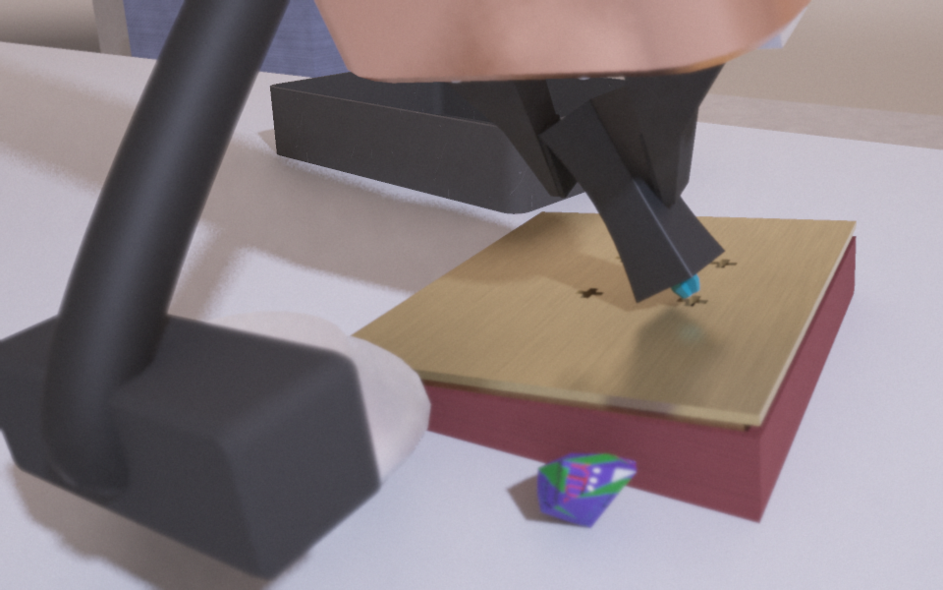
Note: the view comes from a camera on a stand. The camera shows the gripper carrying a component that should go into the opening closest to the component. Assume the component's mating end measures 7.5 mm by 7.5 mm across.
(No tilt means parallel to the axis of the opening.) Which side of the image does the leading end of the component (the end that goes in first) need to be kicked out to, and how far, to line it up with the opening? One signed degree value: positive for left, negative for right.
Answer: 27.4°
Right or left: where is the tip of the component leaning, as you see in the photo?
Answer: right
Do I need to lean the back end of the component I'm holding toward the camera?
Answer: Yes.
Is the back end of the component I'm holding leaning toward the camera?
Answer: No.
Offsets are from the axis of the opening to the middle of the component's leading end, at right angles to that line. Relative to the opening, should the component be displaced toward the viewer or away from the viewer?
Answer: Away from the viewer
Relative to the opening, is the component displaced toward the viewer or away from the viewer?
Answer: Toward the viewer
